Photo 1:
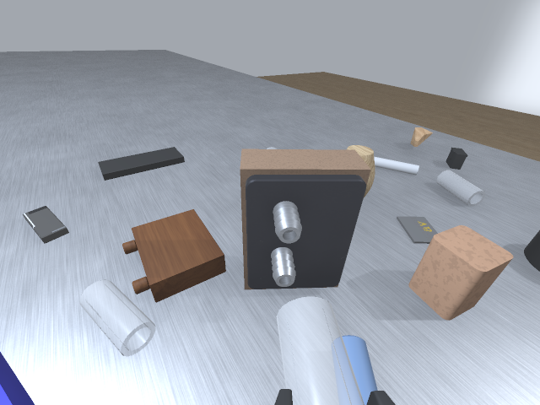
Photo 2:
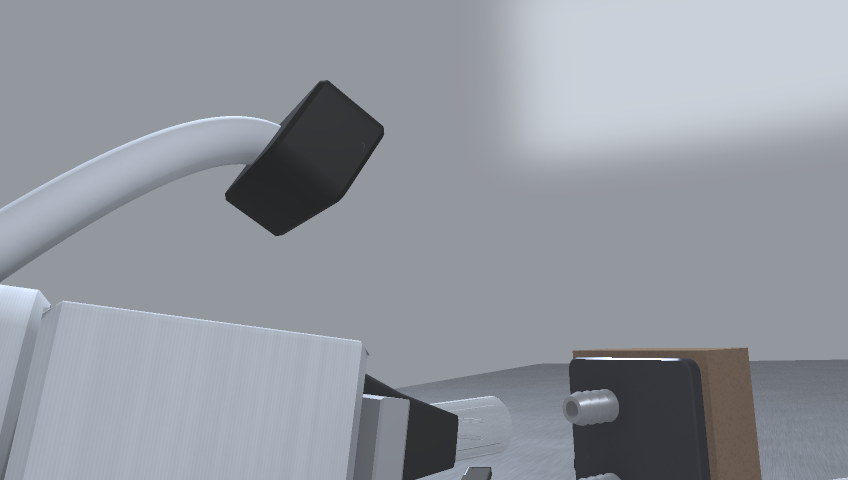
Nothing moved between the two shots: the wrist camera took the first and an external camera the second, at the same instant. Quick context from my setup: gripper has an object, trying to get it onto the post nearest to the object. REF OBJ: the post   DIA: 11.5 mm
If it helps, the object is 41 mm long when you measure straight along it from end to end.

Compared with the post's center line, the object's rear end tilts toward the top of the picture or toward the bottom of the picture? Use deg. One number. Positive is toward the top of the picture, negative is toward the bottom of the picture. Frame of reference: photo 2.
-1

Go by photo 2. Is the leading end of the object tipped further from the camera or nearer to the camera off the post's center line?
Further

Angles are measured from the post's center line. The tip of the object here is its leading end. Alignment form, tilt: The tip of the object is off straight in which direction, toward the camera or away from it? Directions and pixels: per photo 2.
The tip is off straight by 3° away from the camera.
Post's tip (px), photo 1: (289, 235)
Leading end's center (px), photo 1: (304, 313)
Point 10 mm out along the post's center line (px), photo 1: (292, 253)
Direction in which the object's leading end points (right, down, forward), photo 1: [-0.11, -0.58, 0.81]
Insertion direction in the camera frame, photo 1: [-0.06, -0.57, 0.82]
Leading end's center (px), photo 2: (494, 424)
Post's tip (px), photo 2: (571, 409)
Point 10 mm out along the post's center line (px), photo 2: (549, 412)
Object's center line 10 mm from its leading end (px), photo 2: (469, 428)
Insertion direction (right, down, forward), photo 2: [0.85, 0.05, 0.53]
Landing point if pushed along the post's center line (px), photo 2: (573, 414)
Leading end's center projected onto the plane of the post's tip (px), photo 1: (290, 238)

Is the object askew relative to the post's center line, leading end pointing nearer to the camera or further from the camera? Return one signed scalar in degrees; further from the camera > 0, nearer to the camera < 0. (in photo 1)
-2

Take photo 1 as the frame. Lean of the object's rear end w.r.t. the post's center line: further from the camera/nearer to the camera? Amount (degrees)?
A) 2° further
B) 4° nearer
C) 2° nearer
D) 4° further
A
